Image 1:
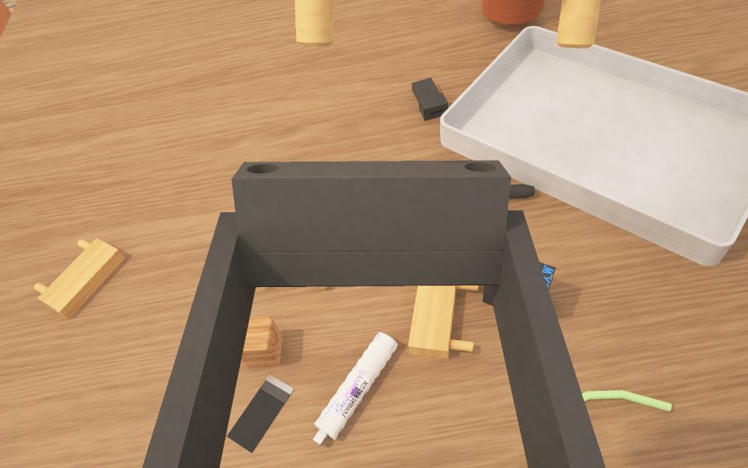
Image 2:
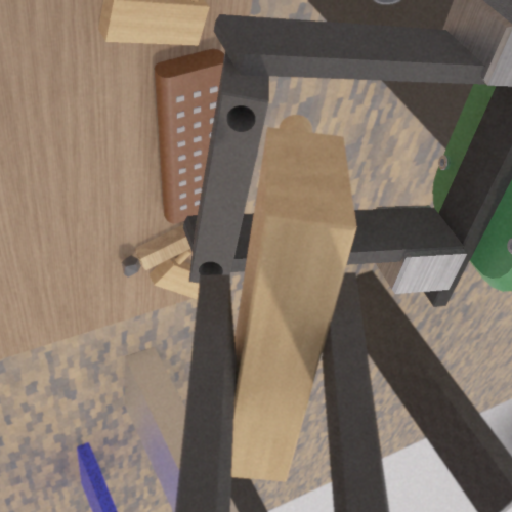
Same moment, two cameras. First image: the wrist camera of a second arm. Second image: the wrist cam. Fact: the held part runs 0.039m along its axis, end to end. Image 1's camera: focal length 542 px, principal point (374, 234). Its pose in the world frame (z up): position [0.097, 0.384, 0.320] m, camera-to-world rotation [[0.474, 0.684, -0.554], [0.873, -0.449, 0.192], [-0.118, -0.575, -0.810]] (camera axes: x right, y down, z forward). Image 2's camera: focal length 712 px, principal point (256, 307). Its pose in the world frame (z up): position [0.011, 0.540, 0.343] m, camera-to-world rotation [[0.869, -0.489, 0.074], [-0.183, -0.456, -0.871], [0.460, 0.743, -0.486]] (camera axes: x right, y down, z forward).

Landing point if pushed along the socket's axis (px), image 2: (276, 162)
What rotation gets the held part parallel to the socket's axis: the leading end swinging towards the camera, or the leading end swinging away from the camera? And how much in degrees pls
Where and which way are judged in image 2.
1° towards
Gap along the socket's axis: 23.3 mm
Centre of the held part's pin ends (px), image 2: (277, 226)
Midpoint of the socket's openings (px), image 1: (371, 167)
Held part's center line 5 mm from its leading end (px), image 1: (449, 12)
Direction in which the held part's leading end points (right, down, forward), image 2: [0.02, -0.67, 0.74]
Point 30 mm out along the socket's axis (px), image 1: (370, 0)
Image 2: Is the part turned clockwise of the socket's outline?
No.
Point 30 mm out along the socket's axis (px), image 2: (218, 288)
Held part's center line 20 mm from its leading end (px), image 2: (277, 293)
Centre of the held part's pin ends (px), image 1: (447, 46)
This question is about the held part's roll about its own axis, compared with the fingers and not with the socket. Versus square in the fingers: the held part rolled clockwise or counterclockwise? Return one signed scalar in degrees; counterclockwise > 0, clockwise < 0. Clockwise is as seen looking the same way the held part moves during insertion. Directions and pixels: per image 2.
-9
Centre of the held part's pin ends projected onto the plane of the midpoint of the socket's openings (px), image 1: (440, 183)
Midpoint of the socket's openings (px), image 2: (224, 201)
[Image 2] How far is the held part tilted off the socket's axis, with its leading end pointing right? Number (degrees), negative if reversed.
1
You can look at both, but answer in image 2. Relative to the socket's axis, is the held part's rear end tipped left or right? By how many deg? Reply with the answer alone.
1° left
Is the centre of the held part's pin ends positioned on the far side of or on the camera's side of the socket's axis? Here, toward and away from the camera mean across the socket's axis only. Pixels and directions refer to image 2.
Camera's side
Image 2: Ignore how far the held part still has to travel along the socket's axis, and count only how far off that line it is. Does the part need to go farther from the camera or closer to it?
Farther from the camera, by 10.7 mm.
